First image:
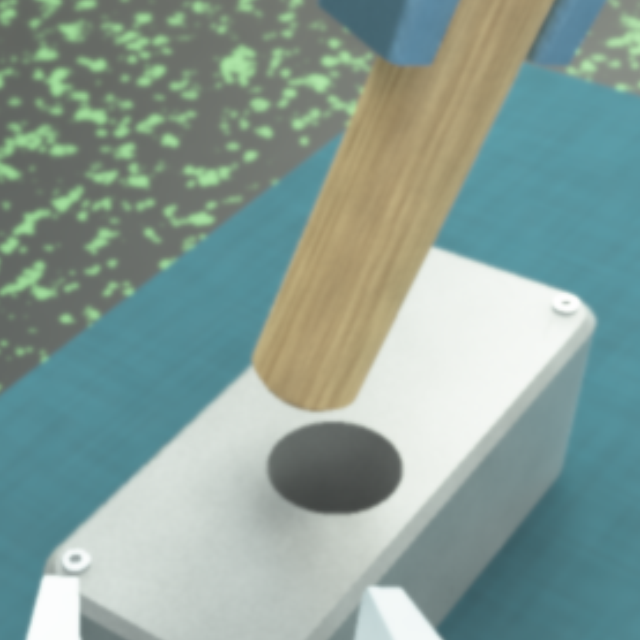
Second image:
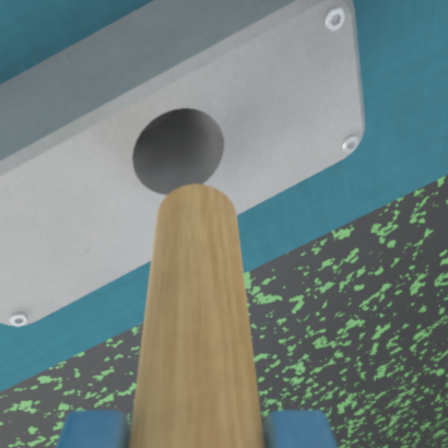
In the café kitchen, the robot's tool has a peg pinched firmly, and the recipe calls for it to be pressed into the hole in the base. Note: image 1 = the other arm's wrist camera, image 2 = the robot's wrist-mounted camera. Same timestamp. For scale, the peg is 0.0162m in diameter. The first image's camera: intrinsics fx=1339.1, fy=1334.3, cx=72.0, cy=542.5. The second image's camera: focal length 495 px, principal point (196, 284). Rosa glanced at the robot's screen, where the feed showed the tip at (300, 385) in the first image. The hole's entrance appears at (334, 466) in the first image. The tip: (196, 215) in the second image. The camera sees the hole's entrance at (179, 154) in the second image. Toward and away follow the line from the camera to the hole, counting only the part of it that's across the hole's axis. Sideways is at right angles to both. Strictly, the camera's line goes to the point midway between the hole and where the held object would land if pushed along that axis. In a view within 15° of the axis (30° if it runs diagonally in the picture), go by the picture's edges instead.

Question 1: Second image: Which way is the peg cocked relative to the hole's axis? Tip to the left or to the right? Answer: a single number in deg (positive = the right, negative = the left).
14

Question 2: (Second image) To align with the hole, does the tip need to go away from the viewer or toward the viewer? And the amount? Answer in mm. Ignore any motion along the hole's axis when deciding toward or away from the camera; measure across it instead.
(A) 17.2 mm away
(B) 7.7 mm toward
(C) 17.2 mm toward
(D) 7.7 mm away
B

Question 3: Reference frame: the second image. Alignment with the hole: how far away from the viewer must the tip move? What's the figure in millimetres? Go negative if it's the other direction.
-7.7

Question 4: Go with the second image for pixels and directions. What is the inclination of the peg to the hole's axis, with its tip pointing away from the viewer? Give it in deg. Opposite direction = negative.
14
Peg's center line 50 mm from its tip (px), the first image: (447, 62)
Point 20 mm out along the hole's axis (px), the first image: (340, 361)
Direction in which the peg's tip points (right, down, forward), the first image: [-0.24, 0.70, 0.67]
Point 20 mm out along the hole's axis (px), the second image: (213, 210)
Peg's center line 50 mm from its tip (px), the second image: (196, 421)
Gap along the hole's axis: 10.1 mm
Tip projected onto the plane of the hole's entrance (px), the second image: (181, 188)
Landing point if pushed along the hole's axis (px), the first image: (299, 435)

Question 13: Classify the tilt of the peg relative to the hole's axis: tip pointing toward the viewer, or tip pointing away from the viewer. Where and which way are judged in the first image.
Toward

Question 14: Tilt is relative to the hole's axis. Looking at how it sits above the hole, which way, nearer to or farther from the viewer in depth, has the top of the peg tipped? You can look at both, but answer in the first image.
Away from the viewer
